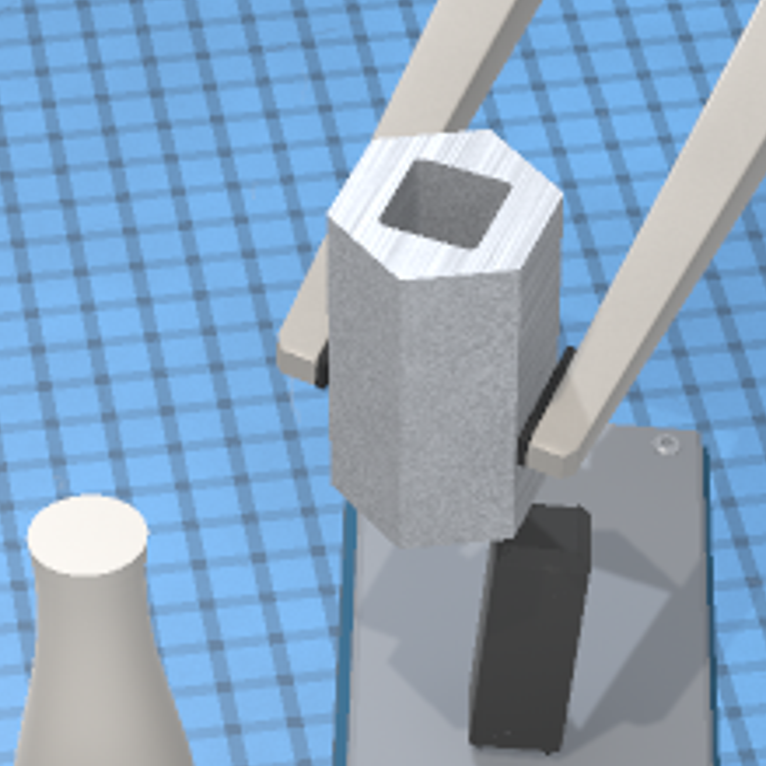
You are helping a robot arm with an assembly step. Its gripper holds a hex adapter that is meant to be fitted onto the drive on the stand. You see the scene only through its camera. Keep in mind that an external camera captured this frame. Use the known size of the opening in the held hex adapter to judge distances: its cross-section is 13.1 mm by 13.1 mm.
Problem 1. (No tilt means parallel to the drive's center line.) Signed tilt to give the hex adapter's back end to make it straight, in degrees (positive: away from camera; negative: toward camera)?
+5°
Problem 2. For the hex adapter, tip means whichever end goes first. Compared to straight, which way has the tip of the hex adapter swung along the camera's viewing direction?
Away from the camera
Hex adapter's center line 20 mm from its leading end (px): (443, 364)
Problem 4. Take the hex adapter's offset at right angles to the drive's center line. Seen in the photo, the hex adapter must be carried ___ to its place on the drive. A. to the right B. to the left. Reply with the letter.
A
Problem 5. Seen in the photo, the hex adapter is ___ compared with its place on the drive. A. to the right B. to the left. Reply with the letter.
B
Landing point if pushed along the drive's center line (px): (436, 518)
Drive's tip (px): (544, 526)
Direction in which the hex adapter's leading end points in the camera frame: [-0.02, 0.66, 0.75]
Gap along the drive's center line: 7.5 mm
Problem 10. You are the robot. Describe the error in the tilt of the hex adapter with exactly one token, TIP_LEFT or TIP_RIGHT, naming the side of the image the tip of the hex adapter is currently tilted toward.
TIP_RIGHT
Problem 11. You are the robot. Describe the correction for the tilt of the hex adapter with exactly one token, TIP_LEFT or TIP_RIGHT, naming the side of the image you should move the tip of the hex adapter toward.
TIP_LEFT
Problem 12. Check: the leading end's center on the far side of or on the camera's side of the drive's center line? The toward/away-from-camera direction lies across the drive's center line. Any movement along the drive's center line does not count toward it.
Camera's side
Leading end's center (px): (442, 475)
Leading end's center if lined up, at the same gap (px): (550, 483)
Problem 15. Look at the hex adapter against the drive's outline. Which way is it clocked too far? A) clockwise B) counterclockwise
A
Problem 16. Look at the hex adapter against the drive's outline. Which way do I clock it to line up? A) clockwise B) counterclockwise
B
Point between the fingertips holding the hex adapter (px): (420, 414)
